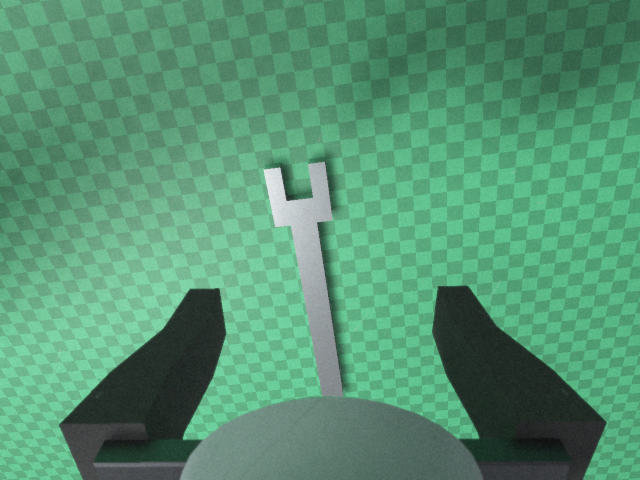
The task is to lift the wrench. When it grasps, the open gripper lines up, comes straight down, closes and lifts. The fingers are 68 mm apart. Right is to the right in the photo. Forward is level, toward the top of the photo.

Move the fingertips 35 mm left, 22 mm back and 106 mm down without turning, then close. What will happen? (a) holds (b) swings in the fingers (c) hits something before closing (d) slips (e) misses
c

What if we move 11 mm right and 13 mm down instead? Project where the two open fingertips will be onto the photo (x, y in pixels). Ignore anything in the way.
(262, 289) and (458, 287)

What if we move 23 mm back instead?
(230, 365) and (426, 363)

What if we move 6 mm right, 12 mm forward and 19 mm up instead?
(226, 320) and (480, 318)

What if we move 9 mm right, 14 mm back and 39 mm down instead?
(266, 282) and (430, 280)

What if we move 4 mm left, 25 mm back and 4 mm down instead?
(223, 361) and (413, 359)

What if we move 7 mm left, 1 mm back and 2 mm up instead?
(201, 319) and (414, 317)

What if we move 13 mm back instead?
(227, 342) and (430, 340)
